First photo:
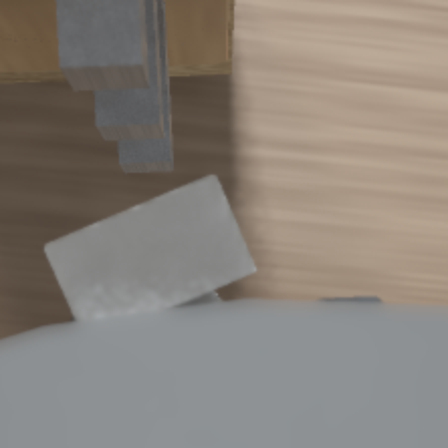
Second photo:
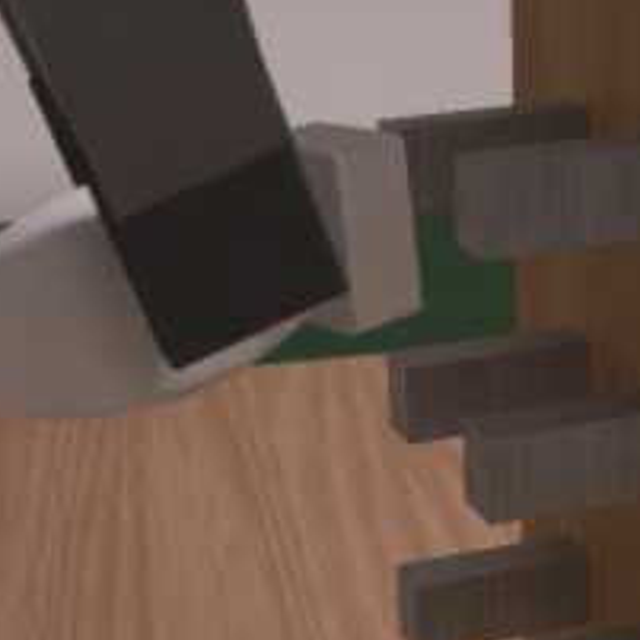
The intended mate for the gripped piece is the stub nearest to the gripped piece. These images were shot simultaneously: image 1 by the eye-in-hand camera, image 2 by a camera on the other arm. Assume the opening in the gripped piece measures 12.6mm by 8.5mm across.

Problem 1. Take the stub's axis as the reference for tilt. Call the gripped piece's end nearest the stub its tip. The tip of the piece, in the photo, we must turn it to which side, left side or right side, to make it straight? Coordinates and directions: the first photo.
right

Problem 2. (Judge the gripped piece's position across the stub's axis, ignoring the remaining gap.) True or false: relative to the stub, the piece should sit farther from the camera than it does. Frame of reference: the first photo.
True

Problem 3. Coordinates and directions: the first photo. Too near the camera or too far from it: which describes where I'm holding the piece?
Too near the camera.

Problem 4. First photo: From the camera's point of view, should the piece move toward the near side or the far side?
Toward the far side.

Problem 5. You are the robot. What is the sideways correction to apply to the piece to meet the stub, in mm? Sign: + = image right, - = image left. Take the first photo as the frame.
-2.1 mm

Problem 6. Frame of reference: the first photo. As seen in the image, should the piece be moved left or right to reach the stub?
Left

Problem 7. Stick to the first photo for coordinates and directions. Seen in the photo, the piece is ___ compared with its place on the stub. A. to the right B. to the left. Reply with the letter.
A

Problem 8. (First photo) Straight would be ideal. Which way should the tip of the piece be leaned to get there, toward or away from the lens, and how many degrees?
Away from the lens, 3°

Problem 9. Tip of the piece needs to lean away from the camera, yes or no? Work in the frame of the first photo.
Yes
